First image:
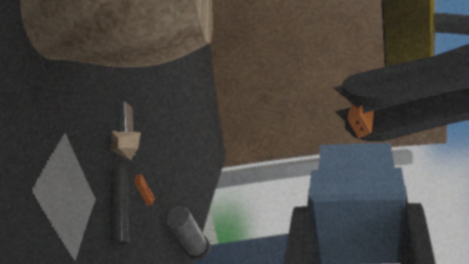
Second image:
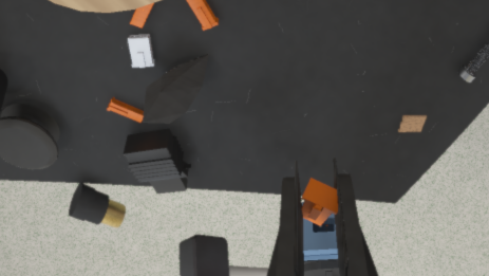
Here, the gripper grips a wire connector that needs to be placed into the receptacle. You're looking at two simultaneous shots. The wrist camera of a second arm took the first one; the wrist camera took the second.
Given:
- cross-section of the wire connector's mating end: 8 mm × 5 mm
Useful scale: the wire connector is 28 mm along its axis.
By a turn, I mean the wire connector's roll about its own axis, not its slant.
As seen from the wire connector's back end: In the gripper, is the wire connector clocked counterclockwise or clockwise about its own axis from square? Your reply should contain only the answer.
Clockwise

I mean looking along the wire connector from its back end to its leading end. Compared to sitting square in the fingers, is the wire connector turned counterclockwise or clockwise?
Clockwise

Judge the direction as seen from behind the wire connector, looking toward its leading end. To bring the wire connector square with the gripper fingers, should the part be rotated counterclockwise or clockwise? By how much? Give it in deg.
27° counterclockwise

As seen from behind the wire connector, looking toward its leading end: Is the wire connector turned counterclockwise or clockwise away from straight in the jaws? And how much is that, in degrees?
27° clockwise
